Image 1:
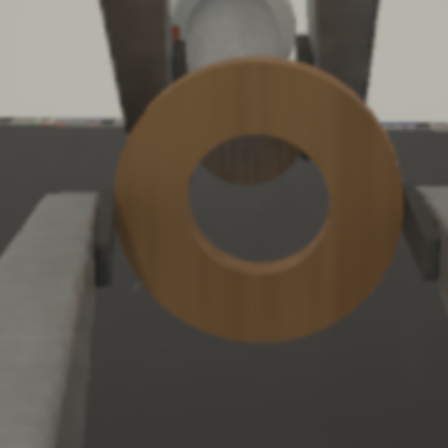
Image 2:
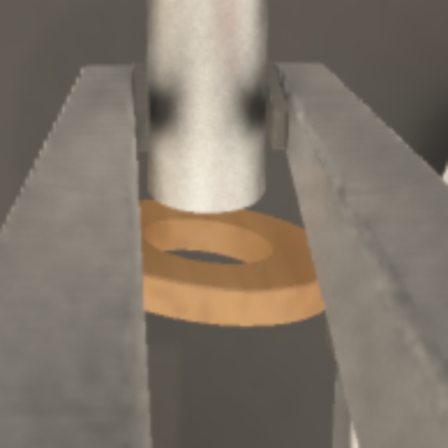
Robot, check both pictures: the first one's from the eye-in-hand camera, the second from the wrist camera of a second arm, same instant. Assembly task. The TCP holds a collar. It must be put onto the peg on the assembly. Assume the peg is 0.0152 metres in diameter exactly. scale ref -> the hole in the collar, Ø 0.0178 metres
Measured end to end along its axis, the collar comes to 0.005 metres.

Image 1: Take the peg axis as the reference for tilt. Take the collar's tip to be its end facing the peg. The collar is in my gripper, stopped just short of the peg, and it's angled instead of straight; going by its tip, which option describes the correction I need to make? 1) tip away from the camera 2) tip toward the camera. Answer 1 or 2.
2

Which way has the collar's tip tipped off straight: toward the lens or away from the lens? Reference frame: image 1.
Away from the lens, by 8°.

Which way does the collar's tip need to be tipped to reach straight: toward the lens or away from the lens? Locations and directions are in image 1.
Toward the lens, by 8°.

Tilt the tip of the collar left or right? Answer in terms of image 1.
Left

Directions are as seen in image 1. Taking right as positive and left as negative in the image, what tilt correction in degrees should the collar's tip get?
-6°

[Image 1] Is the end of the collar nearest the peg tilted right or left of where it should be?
right

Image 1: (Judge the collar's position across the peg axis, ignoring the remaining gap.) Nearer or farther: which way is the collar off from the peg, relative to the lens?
Farther
